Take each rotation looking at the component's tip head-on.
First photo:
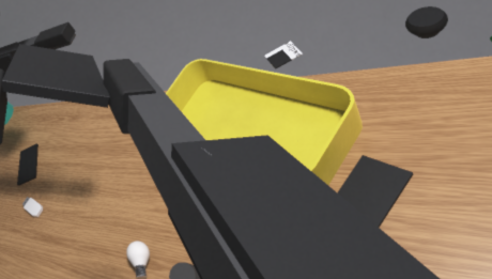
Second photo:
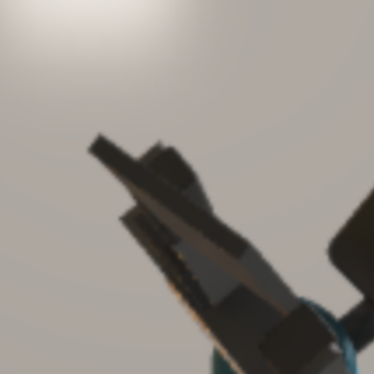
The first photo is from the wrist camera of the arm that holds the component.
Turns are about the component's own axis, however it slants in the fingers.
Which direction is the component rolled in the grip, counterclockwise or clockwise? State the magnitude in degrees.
13 degrees counterclockwise
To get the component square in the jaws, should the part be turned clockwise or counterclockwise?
clockwise
